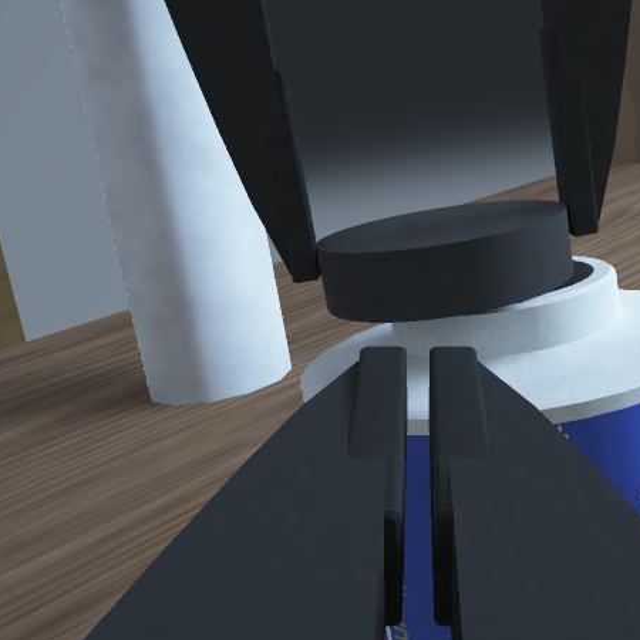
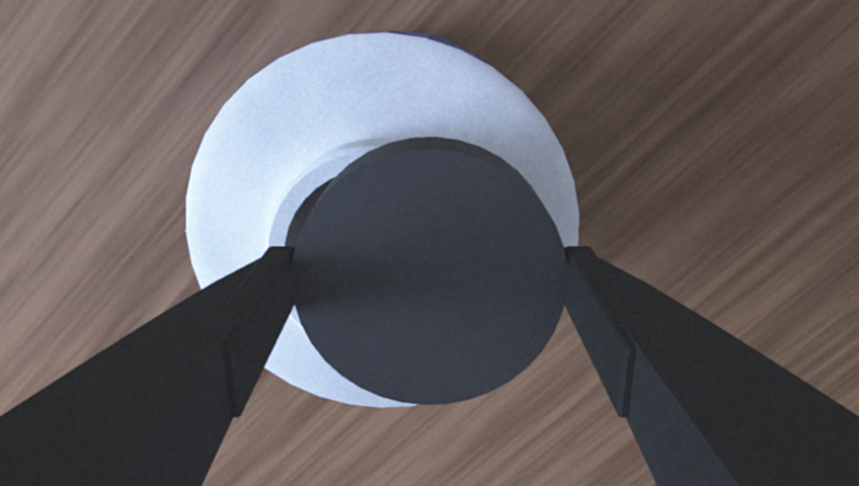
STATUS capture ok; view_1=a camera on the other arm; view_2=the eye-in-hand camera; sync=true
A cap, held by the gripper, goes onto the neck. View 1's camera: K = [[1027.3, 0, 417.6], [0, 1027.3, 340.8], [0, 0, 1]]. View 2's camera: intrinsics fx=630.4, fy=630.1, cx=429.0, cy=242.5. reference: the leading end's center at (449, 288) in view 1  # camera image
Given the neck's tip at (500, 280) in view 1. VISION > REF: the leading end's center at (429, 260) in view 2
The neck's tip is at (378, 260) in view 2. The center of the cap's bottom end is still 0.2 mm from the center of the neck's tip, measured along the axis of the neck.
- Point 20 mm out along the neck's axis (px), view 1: (487, 188)
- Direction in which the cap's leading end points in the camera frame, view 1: [0.15, 0.96, 0.25]
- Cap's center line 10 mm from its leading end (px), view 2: (429, 278)
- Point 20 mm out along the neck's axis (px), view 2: (369, 298)
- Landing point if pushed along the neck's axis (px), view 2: (429, 260)
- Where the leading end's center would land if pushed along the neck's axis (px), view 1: (449, 289)

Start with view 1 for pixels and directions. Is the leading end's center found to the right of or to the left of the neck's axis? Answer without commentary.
Left

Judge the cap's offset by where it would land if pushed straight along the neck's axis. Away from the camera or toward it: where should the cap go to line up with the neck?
Away from it

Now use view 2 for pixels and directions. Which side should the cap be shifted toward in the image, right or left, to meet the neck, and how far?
Left, 11 mm

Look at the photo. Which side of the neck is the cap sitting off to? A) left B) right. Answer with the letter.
B
